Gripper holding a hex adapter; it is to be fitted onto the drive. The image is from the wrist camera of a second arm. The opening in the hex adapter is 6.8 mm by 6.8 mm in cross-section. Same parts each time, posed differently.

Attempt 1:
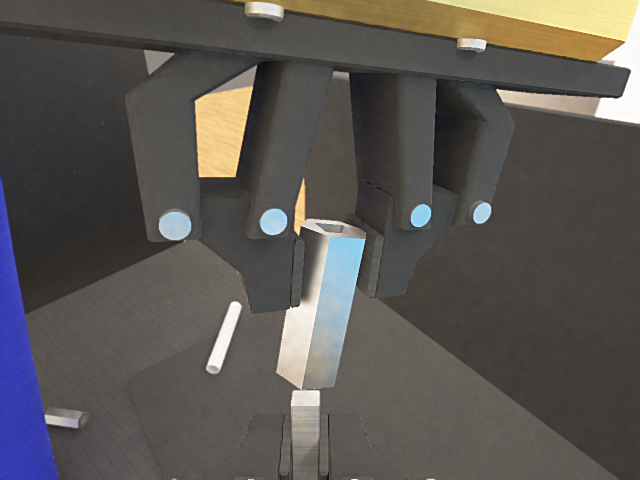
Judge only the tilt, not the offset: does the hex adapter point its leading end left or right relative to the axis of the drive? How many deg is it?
10° left
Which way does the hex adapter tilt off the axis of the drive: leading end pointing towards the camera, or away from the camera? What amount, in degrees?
7° away
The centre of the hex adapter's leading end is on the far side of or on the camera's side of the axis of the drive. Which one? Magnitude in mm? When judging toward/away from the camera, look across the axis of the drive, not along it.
1 mm to the camera's side
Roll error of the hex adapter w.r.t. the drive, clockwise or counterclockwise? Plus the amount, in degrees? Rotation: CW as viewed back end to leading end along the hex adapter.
22° counterclockwise

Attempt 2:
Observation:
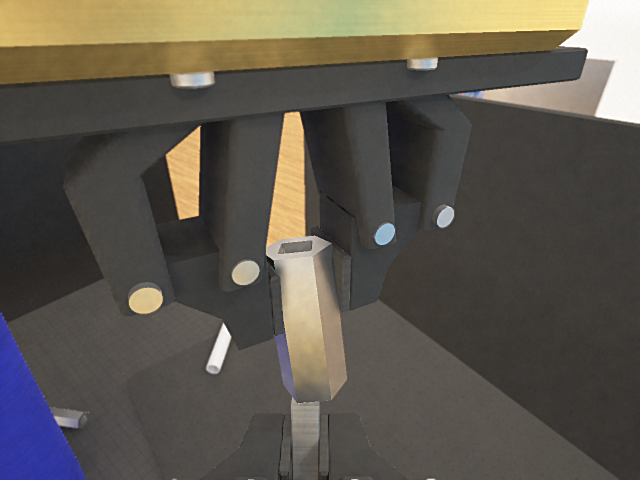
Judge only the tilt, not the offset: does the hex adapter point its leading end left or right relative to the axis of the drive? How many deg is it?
7° right
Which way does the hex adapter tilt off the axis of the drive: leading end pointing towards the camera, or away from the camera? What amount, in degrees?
9° away
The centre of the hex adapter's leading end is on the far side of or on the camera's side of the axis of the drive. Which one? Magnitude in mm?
1 mm to the far side
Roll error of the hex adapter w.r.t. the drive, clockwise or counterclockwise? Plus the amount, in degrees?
1° clockwise

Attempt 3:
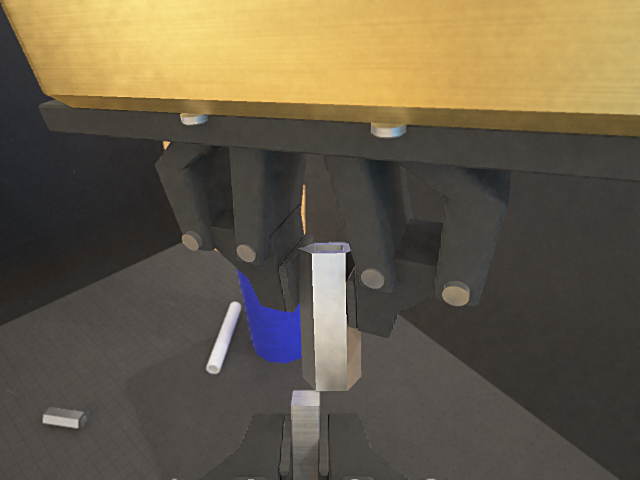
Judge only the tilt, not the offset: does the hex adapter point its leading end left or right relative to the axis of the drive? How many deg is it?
2° right
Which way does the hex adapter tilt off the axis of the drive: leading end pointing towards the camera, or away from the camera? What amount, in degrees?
1° away
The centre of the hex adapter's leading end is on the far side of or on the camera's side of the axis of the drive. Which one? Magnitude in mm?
8 mm to the far side
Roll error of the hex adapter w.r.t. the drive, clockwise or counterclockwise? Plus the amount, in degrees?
2° clockwise

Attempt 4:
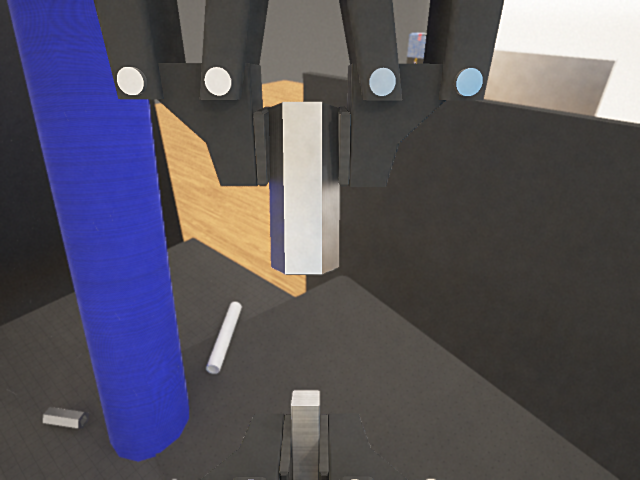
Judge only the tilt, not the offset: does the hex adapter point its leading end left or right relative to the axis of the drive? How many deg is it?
0°
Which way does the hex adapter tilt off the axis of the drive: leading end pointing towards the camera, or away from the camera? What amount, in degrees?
0°
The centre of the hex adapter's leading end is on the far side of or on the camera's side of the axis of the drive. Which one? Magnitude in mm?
0 mm
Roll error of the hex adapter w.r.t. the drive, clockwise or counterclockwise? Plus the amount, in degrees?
0°

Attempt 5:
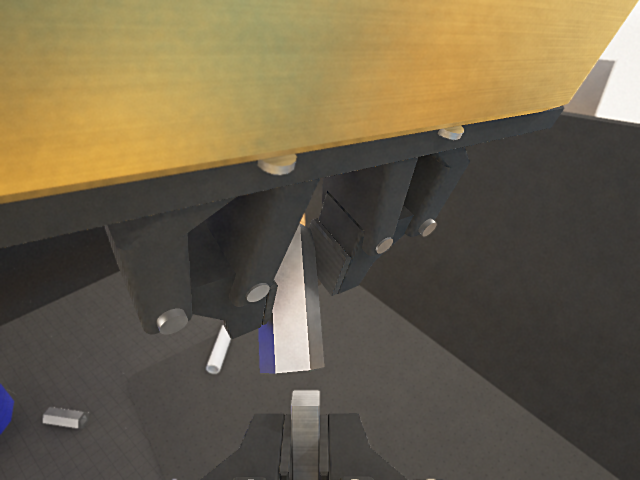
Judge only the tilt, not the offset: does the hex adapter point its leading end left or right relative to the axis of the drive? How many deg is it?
3° right
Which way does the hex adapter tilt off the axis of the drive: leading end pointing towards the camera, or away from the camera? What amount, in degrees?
25° towards
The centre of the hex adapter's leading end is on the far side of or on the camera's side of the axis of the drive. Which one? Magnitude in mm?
1 mm to the far side
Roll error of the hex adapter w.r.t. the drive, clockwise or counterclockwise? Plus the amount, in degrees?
6° counterclockwise

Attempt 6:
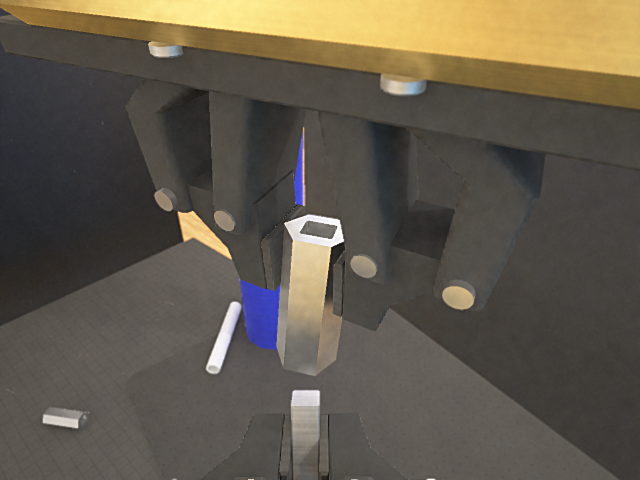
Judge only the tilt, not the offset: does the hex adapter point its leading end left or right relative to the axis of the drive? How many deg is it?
5° left
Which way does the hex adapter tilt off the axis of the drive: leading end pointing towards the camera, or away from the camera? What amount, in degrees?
18° away
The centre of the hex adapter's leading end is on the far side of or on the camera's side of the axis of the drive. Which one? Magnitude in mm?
6 mm to the far side
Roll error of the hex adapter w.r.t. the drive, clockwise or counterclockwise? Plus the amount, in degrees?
11° clockwise

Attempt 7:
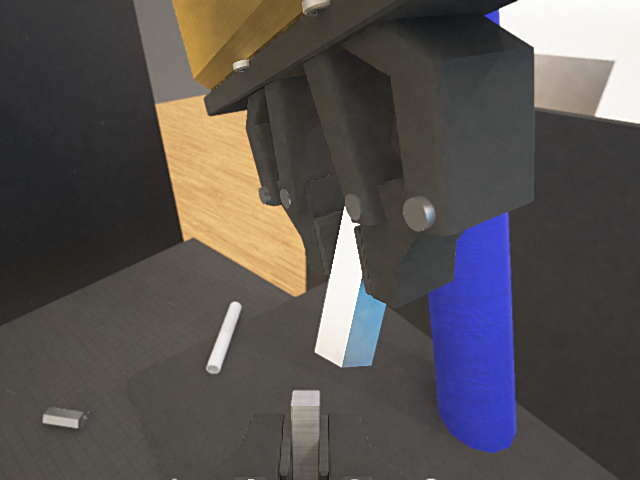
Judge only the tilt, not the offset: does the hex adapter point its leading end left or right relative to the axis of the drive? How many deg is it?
11° left
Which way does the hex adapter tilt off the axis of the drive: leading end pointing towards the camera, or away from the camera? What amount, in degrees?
3° away
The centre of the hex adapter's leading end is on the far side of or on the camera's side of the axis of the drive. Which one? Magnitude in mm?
2 mm to the far side
